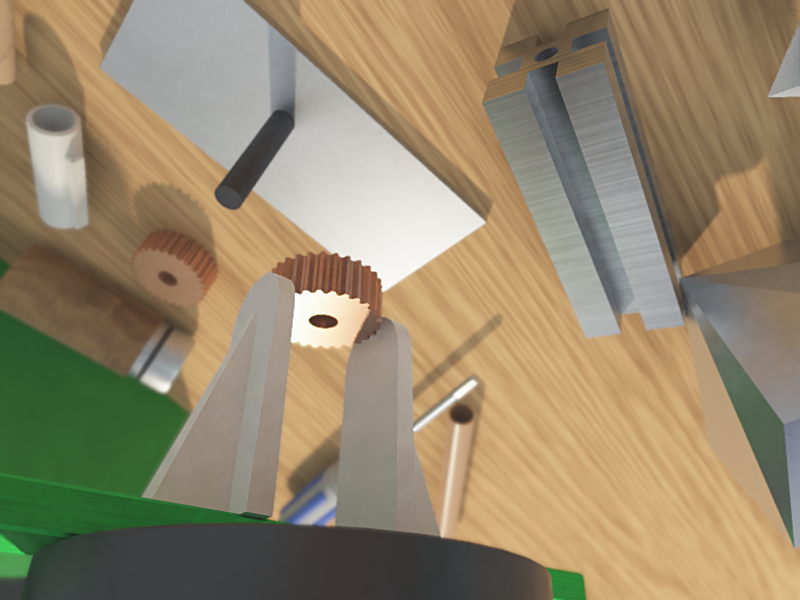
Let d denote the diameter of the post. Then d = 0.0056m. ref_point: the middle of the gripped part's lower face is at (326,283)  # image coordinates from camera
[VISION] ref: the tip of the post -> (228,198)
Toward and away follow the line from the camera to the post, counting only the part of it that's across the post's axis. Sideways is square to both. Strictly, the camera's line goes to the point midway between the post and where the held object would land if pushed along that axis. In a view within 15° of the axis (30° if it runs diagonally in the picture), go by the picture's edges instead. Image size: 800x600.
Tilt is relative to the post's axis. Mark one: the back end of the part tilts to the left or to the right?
right

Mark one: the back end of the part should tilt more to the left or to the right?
left

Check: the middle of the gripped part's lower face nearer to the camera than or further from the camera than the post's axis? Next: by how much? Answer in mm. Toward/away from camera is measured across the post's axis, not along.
further, 3.1 mm

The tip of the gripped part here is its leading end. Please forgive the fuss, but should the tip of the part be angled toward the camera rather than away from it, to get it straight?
No

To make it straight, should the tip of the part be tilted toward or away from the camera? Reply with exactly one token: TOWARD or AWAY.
AWAY

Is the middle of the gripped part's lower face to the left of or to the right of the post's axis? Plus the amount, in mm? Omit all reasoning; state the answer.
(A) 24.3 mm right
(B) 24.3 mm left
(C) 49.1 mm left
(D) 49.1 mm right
A
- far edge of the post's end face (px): (224,207)
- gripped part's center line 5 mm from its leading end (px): (324,305)
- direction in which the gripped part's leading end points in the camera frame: [0.01, -0.85, 0.52]
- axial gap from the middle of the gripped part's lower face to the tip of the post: 3.6 mm
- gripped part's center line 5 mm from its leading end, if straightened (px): (317,301)
